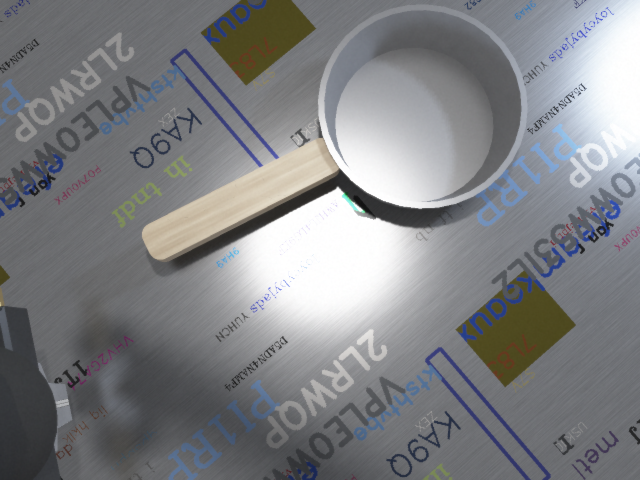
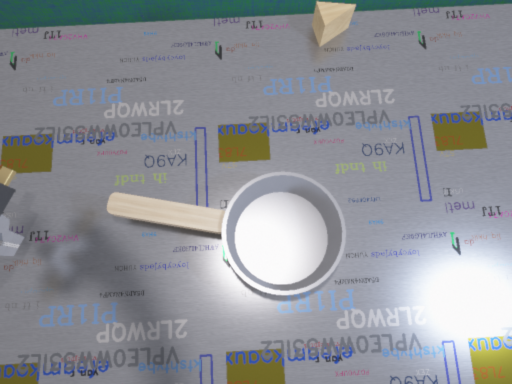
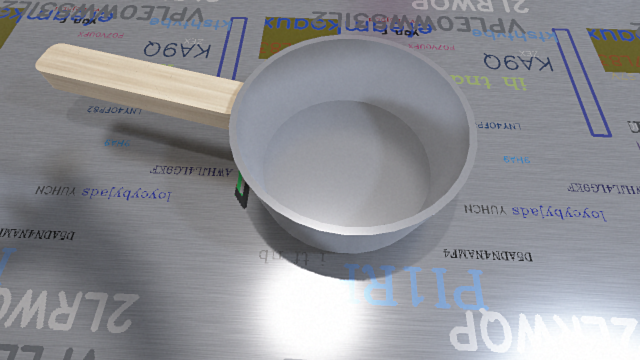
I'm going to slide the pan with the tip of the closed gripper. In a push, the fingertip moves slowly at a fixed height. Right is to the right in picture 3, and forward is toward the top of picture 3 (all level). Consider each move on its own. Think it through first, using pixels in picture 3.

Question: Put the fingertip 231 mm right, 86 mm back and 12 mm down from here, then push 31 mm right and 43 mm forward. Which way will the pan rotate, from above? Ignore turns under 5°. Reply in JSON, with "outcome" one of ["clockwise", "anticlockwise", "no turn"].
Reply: Center of mass: [331, 147]
Path: [272, 272] to [339, 186]
Looking along the push, its line passes 19 mm right of the center of mass.
Pushing on the right turns it counterclockwise.
Answer: {"outcome": "anticlockwise"}

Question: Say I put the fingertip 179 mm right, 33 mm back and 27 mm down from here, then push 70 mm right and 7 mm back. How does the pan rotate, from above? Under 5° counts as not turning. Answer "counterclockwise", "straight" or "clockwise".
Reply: Center of mass: [331, 147]
Path: [186, 182] to [314, 194]
Looking along the push, its line passes 26 mm right of the center of mass.
Pushing on the right turns it counterclockwise.
Answer: counterclockwise

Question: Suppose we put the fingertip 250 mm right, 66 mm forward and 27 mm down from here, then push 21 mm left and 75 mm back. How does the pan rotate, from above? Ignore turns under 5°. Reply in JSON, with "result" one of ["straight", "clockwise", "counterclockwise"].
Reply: Center of mass: [331, 147]
Path: [316, 55] to [280, 146]
Looking along the push, its line passes 30 mm right of the center of mass.
Pushing on the right turns it counterclockwise.
Answer: {"result": "counterclockwise"}
